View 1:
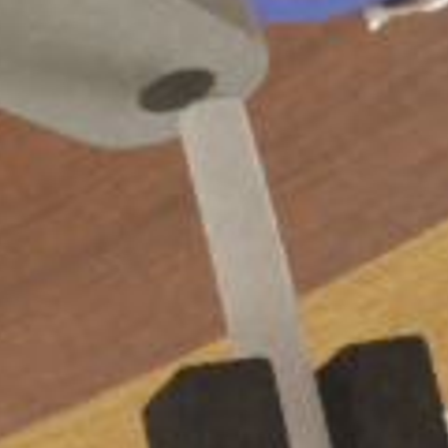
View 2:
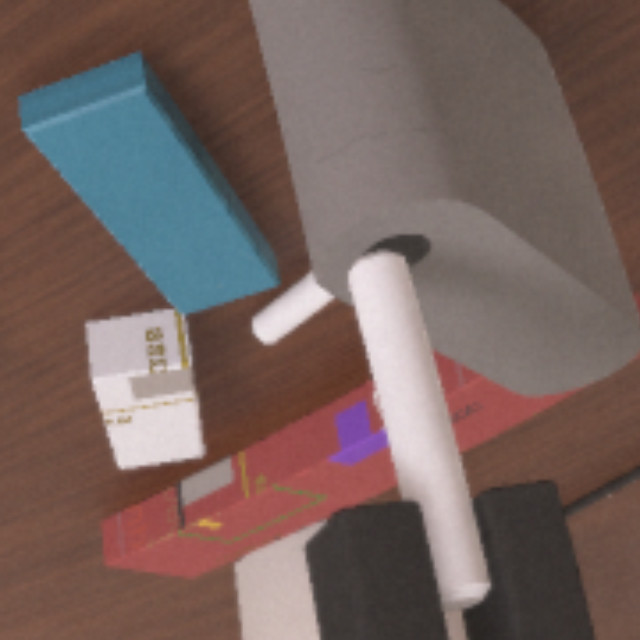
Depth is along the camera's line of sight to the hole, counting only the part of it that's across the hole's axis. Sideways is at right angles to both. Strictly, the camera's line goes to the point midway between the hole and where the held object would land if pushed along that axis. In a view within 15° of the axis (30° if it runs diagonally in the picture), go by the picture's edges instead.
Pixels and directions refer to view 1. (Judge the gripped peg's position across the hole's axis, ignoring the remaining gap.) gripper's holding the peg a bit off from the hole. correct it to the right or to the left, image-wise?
to the left

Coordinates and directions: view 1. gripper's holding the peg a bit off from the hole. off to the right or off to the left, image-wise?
to the right

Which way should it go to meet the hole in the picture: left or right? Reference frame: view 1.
Left

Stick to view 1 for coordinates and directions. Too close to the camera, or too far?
Too far.

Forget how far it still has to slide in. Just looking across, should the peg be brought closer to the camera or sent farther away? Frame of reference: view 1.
closer

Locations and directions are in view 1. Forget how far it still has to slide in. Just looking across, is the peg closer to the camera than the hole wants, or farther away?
farther away

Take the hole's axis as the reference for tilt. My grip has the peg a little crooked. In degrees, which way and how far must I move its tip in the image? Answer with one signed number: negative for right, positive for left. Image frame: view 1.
2°
